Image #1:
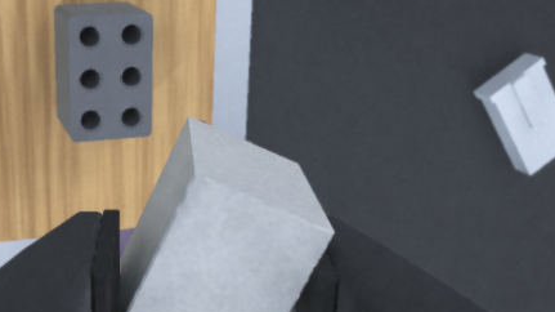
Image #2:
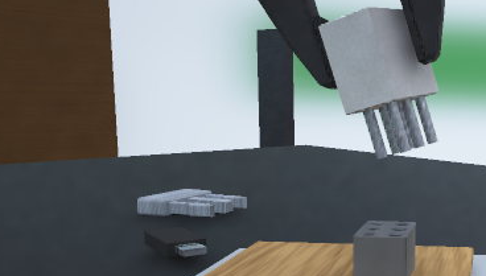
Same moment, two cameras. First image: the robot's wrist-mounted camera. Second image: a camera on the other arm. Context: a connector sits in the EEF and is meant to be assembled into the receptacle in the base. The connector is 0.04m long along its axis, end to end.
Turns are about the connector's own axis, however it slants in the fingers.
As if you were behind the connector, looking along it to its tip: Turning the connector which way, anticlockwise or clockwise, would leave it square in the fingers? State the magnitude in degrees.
anticlockwise, 24 degrees
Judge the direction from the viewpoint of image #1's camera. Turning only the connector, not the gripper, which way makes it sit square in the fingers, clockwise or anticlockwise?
anticlockwise
